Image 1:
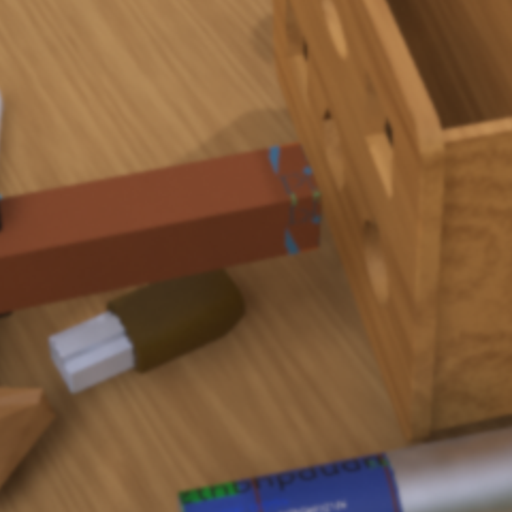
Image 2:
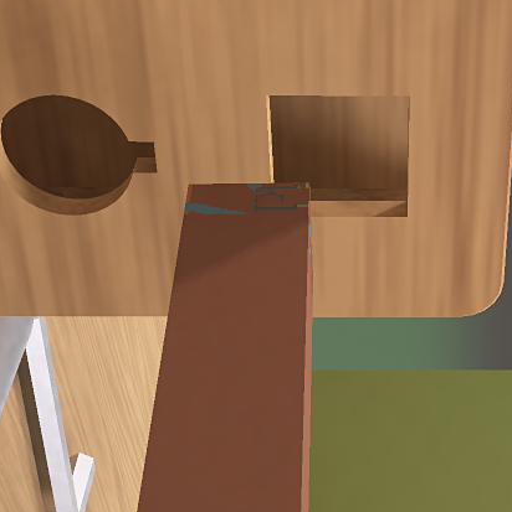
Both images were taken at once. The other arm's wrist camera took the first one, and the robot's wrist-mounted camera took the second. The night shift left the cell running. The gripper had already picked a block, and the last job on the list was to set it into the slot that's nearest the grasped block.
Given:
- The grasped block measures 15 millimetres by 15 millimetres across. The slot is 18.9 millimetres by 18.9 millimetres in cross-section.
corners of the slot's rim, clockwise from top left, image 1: (366, 66), (392, 131), (390, 201), (365, 136)
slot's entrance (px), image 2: (339, 158)
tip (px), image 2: (252, 230)
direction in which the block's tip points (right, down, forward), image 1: [0.96, -0.15, 0.24]
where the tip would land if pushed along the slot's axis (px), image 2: (260, 173)

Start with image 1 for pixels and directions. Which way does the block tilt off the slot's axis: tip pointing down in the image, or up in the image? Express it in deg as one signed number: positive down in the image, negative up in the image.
0

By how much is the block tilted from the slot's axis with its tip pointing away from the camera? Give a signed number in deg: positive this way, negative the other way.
3

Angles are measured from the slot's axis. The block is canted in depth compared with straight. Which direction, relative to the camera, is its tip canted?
Away from the camera
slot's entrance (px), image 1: (378, 133)
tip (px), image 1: (310, 194)
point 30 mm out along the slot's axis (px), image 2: (332, 285)
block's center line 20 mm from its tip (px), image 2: (244, 330)

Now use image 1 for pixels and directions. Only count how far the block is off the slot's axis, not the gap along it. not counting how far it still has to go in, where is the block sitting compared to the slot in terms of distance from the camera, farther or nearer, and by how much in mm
farther, 5.9 mm
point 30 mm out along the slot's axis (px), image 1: (228, 161)
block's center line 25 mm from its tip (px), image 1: (186, 219)
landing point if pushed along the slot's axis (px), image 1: (380, 181)

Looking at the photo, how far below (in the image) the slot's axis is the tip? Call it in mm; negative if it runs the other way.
9.3

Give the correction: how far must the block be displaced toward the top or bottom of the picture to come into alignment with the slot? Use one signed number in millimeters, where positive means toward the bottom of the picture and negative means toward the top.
-9.3 mm
